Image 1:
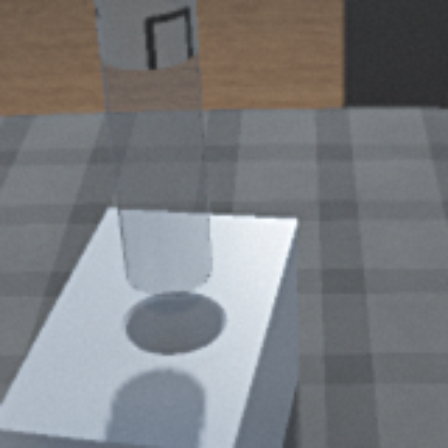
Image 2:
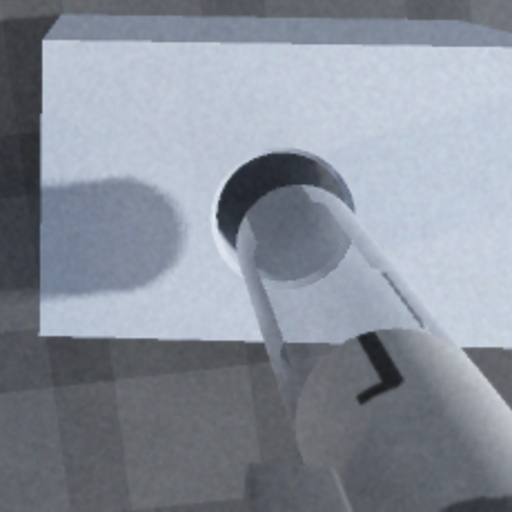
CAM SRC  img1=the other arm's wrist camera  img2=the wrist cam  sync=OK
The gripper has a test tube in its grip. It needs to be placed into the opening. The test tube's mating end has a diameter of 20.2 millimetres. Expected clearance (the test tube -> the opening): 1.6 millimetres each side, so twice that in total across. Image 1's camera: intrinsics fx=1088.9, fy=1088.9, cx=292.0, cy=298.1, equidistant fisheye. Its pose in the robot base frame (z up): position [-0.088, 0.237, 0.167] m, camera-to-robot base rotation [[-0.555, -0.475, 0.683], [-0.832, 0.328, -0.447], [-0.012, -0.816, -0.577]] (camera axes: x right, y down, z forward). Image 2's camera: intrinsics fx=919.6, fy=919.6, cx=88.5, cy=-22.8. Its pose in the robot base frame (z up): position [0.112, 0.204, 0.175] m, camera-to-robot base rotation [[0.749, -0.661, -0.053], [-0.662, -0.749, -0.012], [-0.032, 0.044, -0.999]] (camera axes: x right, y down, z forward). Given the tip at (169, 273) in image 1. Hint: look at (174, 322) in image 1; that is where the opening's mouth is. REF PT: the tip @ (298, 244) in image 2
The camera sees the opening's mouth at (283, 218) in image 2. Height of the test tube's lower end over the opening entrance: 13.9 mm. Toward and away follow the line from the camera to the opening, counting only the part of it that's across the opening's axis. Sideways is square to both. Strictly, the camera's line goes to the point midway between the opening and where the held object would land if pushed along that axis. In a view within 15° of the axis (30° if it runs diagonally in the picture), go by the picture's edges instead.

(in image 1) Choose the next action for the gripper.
It's lined up and straight, so slide it straight in.
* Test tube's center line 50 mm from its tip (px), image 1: (151, 75)
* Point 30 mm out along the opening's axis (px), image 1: (164, 213)
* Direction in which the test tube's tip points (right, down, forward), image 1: [0.02, 0.81, 0.59]
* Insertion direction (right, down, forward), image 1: [0.01, 0.82, 0.58]
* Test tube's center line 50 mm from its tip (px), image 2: (381, 398)
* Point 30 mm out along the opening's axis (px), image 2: (320, 282)
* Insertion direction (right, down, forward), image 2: [0.03, -0.04, 1.00]
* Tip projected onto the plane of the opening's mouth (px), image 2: (283, 218)
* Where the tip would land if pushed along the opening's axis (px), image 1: (173, 322)

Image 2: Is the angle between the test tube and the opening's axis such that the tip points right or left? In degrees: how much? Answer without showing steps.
Right, 1 degree

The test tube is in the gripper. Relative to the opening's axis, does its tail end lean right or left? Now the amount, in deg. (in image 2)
Left, 1 degree
